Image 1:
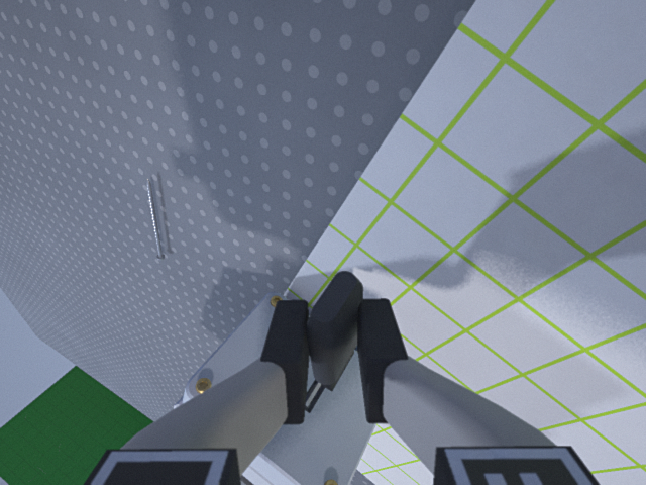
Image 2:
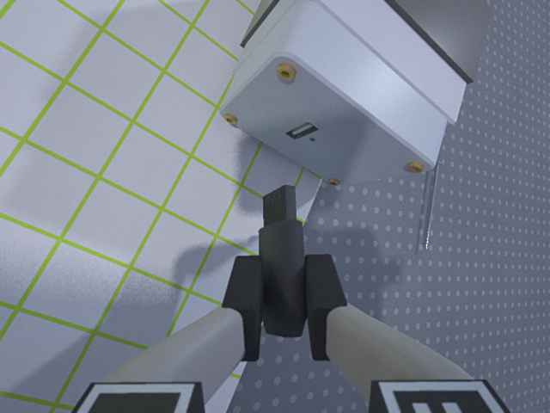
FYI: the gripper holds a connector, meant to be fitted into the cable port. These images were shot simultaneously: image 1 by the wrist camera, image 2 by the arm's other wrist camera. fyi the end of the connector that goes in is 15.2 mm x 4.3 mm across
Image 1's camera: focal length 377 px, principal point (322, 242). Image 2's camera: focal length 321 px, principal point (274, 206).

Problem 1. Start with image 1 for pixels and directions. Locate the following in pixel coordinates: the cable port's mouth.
(315, 391)

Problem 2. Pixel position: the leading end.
(338, 368)

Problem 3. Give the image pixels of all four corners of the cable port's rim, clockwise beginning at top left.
(320, 371), (330, 379), (309, 413), (298, 405)

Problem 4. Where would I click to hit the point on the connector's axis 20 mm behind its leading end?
(337, 342)

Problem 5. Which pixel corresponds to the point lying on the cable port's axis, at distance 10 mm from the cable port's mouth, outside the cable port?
(324, 383)

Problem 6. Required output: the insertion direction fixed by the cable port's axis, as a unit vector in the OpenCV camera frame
[-0.34, 0.59, 0.73]

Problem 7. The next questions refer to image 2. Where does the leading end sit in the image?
(278, 191)

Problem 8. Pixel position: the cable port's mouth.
(301, 131)

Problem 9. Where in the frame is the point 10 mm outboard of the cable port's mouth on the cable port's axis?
(291, 155)

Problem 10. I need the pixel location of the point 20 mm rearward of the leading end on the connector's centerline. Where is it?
(280, 249)

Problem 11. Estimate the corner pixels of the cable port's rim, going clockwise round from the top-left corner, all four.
(284, 133), (308, 121), (319, 129), (295, 140)

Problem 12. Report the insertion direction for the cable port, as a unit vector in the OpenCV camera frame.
[0.35, -0.91, 0.23]

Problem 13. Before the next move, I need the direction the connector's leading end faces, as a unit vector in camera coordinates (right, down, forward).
[-0.03, -0.97, 0.25]

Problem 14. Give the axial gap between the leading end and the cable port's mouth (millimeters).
23.8

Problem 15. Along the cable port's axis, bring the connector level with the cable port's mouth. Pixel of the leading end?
(301, 132)

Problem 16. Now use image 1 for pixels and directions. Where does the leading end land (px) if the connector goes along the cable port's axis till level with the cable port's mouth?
(315, 390)

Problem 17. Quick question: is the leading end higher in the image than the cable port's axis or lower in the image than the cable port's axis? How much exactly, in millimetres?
0.3 mm higher

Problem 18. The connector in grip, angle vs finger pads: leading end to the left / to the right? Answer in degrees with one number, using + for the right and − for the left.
1

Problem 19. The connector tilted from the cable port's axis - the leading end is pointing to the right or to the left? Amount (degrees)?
22° right

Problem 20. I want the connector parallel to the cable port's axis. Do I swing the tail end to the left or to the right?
right

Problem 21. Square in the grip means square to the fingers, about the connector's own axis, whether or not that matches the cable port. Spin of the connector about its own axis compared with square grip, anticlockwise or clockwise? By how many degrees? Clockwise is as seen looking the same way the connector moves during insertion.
31° clockwise

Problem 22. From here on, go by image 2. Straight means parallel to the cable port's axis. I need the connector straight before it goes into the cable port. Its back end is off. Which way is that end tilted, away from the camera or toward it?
Toward the camera.

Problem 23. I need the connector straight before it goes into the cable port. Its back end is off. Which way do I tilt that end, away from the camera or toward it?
Away from the camera.
